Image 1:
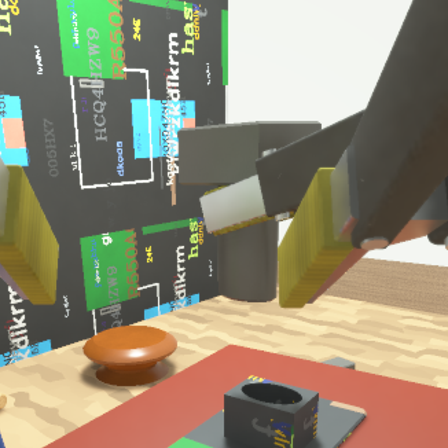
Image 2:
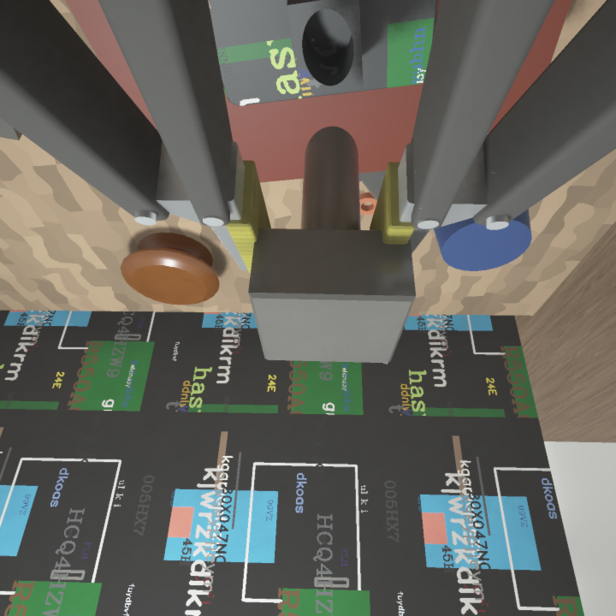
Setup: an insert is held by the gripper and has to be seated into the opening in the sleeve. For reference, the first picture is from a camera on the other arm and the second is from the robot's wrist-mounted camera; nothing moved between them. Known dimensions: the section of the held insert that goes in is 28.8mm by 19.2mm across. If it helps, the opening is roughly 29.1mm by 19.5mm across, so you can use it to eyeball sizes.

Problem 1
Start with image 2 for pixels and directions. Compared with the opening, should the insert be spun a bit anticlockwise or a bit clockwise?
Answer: anticlockwise
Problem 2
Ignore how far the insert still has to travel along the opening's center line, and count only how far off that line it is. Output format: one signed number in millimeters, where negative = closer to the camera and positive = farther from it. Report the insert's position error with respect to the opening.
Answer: 13
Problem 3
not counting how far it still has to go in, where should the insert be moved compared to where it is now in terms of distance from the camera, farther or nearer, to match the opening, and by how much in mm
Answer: nearer, 13 mm
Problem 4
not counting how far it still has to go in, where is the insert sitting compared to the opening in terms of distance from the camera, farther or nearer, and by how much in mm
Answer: farther, 13 mm
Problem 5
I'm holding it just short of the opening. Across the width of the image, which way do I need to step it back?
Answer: To the left.
